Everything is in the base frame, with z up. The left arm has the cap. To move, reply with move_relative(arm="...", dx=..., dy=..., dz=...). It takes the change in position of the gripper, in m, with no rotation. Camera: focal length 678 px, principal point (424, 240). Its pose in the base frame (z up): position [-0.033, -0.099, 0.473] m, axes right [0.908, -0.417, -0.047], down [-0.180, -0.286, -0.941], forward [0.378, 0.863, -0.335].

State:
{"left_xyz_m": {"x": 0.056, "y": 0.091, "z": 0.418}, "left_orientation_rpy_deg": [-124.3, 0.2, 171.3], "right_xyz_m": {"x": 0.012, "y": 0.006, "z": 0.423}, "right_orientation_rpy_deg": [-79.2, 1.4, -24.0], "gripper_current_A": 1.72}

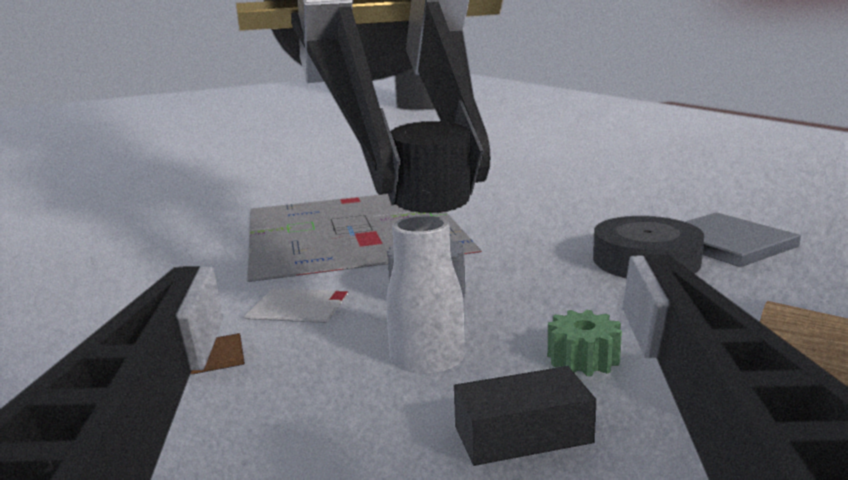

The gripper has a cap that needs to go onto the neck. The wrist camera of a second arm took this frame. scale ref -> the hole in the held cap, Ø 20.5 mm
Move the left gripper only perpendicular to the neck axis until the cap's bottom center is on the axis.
move_relative(arm="left", dx=-0.006, dy=-0.003, dz=0.000)

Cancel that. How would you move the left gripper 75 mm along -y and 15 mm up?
move_relative(arm="left", dx=0.000, dy=-0.075, dz=0.015)
